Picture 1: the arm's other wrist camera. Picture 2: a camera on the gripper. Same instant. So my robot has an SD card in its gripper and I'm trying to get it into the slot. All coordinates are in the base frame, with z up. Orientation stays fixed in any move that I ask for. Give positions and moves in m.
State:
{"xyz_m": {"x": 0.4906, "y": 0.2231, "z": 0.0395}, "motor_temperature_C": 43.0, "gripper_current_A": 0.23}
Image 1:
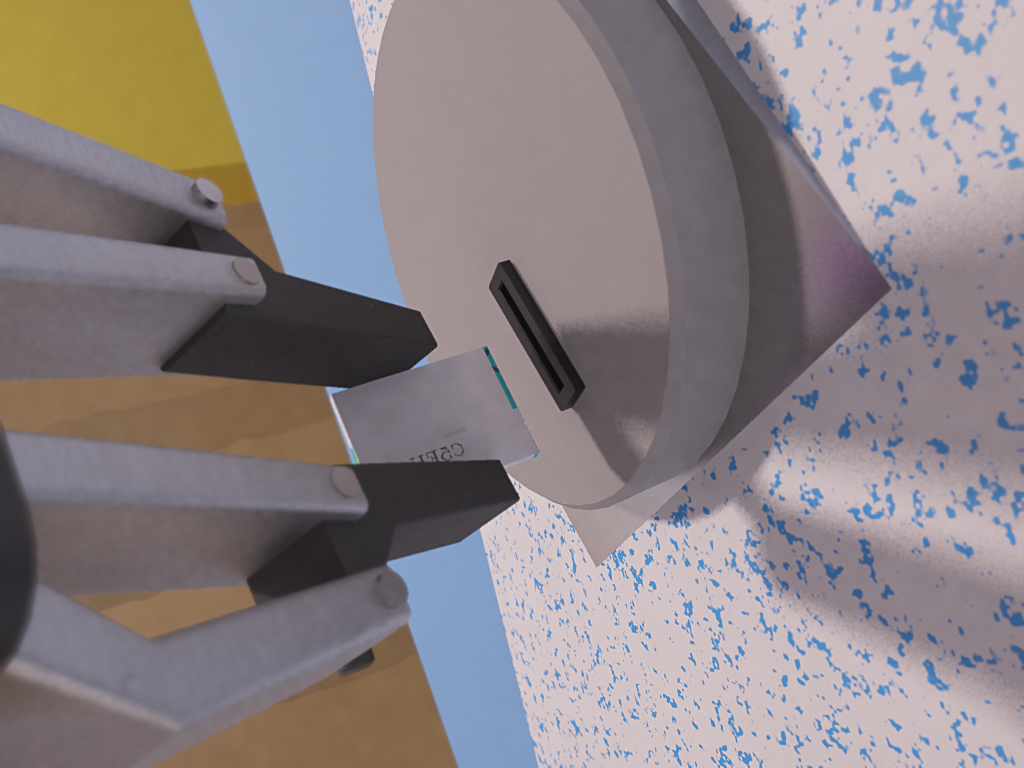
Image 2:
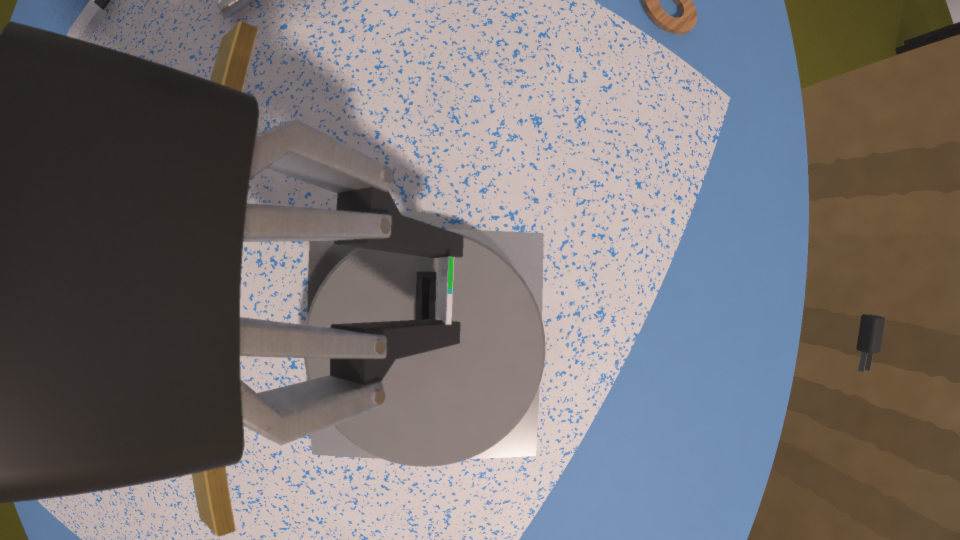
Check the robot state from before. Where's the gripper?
{"x": 0.4906, "y": 0.2231, "z": 0.0395}
